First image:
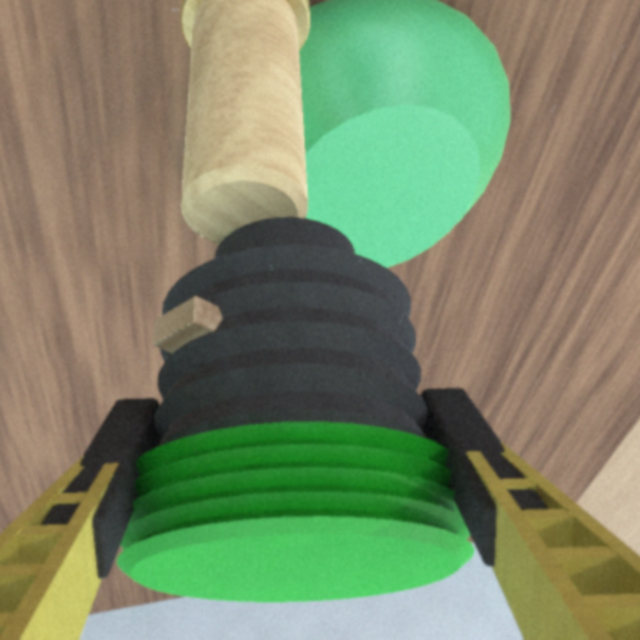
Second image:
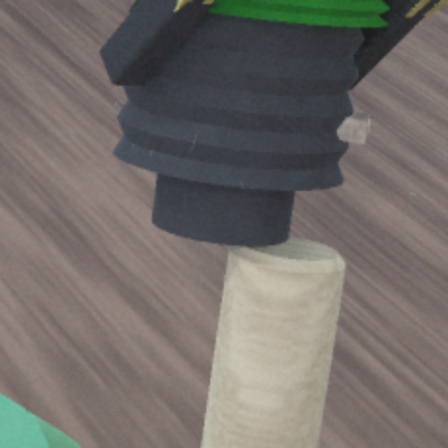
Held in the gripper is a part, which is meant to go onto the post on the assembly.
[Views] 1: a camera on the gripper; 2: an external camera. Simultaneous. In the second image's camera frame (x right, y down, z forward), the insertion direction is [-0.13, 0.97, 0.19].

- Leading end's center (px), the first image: [284, 259]
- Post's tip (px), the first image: [244, 217]
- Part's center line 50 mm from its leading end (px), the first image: [293, 496]
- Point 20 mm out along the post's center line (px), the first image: [244, 304]
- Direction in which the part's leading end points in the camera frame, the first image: [-0.02, -0.85, 0.53]
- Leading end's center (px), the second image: [220, 229]
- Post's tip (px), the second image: [289, 247]
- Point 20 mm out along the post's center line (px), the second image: [302, 154]
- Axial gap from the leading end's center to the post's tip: 0.4 mm
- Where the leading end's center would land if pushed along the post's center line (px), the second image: [219, 231]
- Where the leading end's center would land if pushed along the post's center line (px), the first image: [284, 258]
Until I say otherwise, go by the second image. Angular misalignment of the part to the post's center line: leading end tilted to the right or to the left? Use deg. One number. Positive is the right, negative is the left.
1
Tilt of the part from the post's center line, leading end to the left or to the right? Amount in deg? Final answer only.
Right, 1 degree
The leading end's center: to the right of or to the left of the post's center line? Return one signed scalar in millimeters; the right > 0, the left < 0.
-15.0
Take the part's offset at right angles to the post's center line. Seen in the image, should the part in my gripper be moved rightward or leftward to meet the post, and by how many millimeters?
Rightward, 15.0 mm
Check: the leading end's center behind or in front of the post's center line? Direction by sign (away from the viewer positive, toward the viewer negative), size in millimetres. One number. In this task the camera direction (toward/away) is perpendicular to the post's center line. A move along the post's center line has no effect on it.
5.5
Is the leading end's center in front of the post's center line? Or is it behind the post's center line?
Behind
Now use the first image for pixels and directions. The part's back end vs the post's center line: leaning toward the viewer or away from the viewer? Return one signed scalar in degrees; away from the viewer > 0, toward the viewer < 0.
1
